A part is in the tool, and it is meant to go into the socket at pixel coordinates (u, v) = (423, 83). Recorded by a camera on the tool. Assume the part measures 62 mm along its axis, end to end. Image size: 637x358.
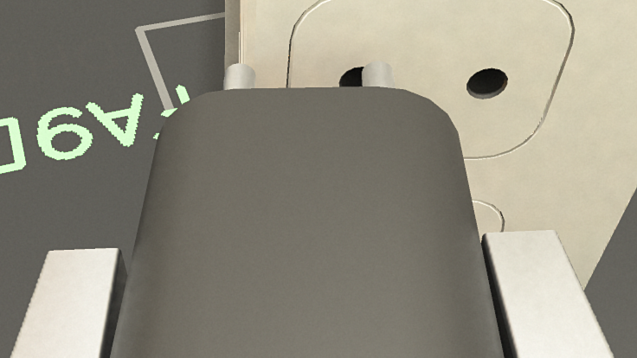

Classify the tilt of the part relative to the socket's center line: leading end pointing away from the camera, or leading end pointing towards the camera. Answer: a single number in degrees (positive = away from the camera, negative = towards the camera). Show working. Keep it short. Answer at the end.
If it were straight, the part would be seen about 41° from end-on
It's seen about 37° from end-on
Its rear end leans 41 - 37 = 4° towards the camera, so its leading end points away from the camera
Answer: 4
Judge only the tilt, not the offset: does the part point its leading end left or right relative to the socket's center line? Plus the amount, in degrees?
right, 4 deg
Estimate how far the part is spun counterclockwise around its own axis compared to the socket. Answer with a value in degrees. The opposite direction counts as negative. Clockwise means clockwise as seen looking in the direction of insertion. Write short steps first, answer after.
Across its leading end, its midline runs from (225, 74) to (392, 71)
Matched to the socket, that would run from (225, 67) to (391, 77)
So it's rolled about 5° counterclockwise
Answer: 5
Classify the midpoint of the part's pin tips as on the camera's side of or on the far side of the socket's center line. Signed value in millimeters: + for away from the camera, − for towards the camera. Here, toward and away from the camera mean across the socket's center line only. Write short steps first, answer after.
Leading end at (308, 72), socket at (423, 83)
Gap along the axis ≈ 3.1 mm
Pushed straight in, it lands at (307, 58)
Its miss has a component of 46.3 px towards the camera
Scale that way ≈ 5.21 px/mm
Offset = 46.3 / 5.21 = 8.9 mm
Answer: -8.9
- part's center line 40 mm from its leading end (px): (307, 309)
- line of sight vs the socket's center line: 43 deg
